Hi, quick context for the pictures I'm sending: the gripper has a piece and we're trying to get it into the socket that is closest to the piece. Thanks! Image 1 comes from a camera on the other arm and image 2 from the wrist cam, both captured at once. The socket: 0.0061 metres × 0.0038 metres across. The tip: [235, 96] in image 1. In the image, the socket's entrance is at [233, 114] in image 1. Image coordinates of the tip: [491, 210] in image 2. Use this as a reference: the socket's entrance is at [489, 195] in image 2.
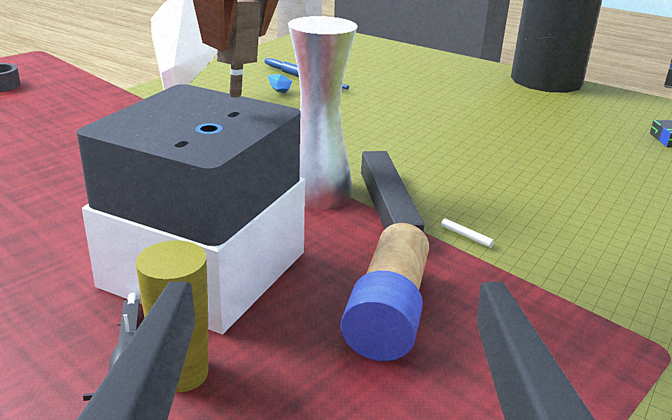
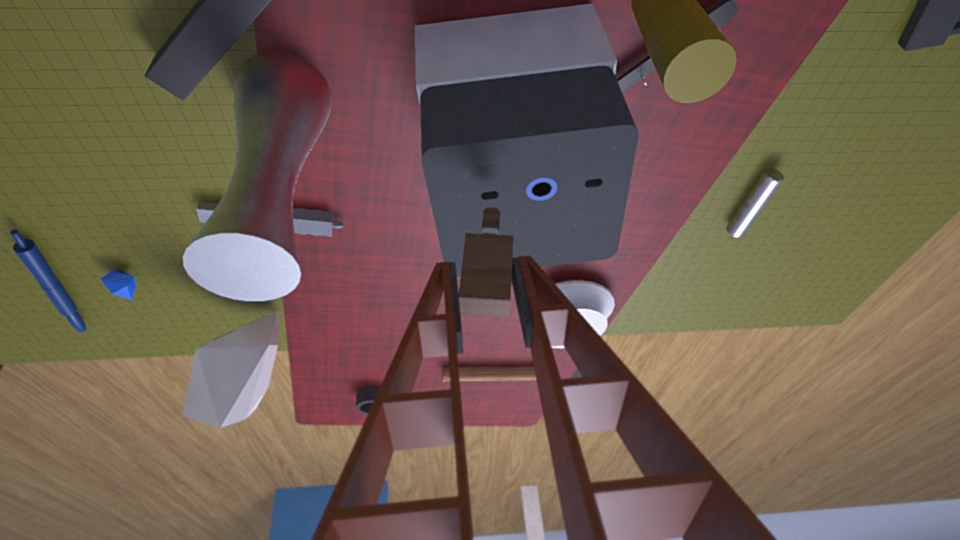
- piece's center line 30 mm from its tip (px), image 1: [239, 22]
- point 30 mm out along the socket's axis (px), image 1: [230, 44]
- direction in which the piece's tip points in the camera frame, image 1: [-0.11, 0.92, 0.37]
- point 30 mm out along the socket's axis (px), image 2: [498, 264]
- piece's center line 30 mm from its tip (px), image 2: [486, 283]
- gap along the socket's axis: 8.3 mm
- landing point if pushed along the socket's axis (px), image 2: [489, 192]
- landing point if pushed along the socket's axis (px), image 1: [236, 115]
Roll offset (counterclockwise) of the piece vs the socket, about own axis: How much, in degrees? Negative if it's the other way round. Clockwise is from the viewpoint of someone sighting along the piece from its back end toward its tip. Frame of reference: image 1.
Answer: -5
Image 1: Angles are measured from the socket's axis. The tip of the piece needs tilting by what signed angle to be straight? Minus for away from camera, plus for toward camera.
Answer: -7°
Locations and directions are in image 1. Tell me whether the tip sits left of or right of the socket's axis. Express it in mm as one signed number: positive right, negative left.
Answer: 1.0
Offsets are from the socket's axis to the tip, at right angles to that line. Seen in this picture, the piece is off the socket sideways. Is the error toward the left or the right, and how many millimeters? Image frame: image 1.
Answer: Toward the right, 1.0 mm
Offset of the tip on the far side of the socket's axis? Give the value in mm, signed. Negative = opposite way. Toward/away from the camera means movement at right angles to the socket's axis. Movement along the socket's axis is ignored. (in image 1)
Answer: -0.7
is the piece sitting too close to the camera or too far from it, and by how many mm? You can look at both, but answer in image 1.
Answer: too close to the camera, 0.7 mm
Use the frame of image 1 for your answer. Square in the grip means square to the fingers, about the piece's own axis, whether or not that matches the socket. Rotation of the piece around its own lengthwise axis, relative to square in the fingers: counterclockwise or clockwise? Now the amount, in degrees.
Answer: 0 degrees
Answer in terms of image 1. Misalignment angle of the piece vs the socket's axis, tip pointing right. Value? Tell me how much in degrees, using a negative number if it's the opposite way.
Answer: -5
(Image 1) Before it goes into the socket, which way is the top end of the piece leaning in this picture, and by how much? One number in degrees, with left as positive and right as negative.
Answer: -5°
